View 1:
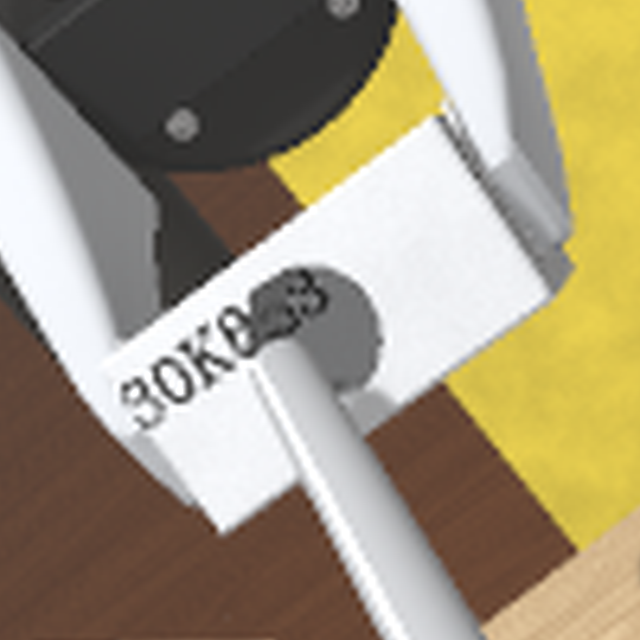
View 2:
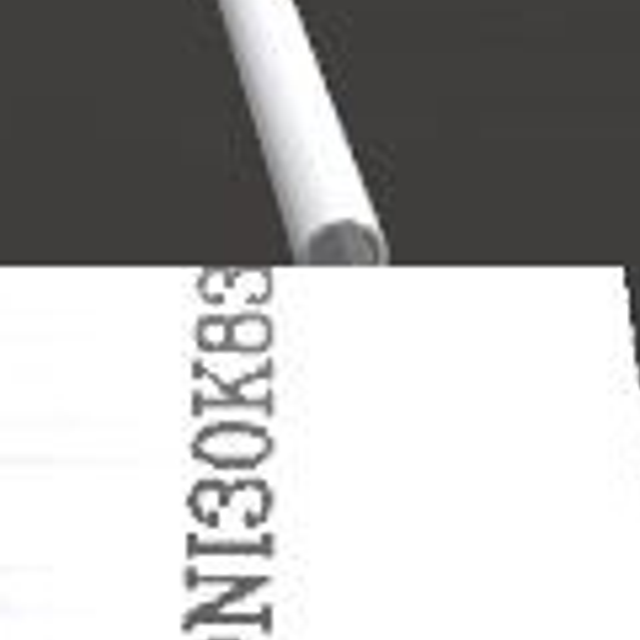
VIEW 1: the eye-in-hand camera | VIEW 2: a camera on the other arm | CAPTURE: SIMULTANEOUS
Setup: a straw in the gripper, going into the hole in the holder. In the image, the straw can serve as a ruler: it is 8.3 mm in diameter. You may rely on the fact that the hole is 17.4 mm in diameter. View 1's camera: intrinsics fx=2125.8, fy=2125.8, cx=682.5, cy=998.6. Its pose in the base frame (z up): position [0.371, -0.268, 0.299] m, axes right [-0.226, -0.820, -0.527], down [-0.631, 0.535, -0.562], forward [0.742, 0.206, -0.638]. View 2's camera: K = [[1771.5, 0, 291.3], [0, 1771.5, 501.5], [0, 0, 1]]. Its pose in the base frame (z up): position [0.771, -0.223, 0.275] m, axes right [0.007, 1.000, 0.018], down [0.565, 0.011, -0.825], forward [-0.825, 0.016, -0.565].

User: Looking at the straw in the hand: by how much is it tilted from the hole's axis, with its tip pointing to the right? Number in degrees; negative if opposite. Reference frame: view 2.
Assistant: 9

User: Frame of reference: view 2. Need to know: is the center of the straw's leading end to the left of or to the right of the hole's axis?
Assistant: Right

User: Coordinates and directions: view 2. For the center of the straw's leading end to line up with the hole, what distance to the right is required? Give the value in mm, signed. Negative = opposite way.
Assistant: -3.4

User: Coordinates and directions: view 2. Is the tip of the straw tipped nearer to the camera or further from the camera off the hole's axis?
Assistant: Nearer

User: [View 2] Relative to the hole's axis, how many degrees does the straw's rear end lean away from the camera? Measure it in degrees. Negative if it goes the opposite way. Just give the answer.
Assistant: 19

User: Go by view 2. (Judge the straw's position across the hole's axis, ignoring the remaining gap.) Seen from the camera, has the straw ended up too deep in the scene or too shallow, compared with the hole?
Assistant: Too deep

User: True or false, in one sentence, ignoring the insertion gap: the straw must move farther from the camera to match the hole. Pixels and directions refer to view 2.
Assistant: False, it must not move farther from the camera.
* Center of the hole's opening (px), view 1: (314, 336)
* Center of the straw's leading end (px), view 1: (284, 373)
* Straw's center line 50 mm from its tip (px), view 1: (362, 511)
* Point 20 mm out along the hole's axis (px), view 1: (289, 350)
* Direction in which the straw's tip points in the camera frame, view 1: [-0.31, -0.52, 0.79]
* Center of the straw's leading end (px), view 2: (343, 259)
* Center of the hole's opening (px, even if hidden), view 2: (306, 356)
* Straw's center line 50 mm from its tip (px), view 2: (269, 43)
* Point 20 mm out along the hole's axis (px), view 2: (305, 187)
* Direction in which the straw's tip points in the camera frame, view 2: [0.14, 0.60, -0.79]
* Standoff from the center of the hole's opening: 12.6 mm
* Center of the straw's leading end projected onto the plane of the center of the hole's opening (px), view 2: (345, 368)
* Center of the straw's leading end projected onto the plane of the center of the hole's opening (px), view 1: (301, 363)
